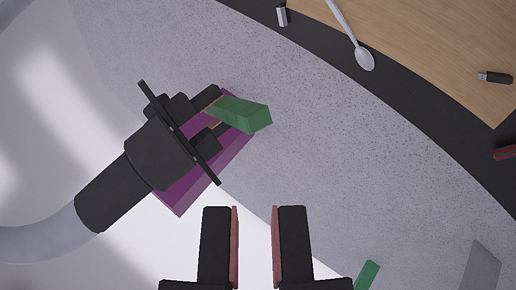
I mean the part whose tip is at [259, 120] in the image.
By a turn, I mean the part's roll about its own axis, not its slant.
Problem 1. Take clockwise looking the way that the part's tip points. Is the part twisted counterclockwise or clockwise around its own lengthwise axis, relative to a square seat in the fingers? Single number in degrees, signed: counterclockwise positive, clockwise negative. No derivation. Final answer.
+13

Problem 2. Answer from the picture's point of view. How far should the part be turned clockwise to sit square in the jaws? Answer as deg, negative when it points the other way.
-13

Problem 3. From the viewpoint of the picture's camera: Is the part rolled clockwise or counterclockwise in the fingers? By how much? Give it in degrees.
clockwise, 13 degrees
